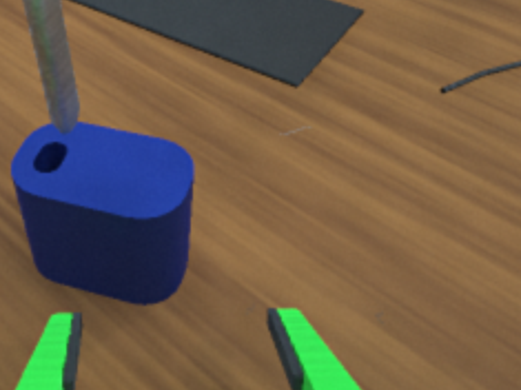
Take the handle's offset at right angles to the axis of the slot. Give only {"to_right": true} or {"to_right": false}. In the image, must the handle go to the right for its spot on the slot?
{"to_right": false}

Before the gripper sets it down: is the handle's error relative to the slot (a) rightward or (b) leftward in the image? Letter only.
a

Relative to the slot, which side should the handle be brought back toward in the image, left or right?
Left

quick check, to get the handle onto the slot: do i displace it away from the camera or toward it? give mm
away from the camera, 3.0 mm

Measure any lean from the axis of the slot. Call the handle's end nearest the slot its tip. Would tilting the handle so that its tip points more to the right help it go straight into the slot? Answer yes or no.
no

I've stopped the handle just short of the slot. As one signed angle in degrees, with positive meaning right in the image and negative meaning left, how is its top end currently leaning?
-3°

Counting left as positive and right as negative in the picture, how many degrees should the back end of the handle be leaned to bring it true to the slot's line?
-3°
